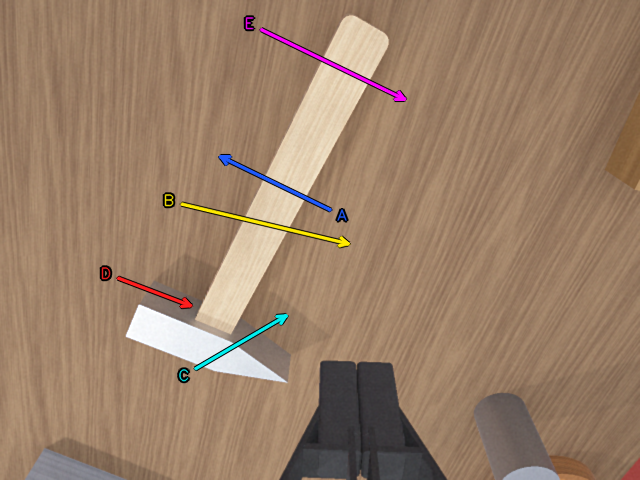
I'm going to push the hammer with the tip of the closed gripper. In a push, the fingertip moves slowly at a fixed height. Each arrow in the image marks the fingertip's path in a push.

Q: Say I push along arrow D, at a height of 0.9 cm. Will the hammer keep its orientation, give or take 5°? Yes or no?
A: Yes

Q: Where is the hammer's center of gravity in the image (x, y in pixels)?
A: [209, 319]
